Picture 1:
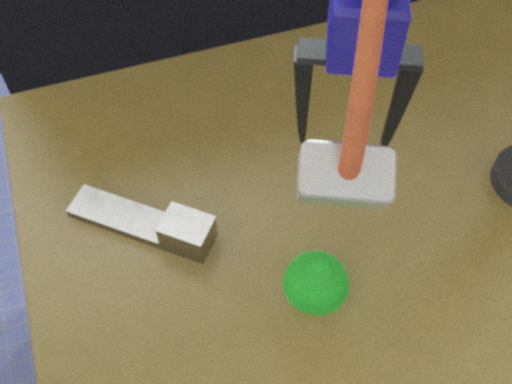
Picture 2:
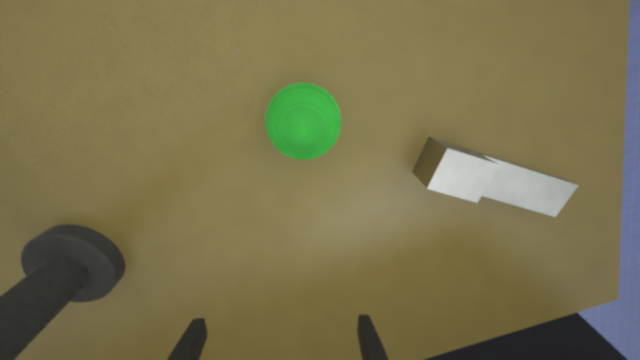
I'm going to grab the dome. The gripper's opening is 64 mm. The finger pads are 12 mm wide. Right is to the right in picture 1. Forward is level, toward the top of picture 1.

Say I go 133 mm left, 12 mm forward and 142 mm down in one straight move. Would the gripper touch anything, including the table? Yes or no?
Yes
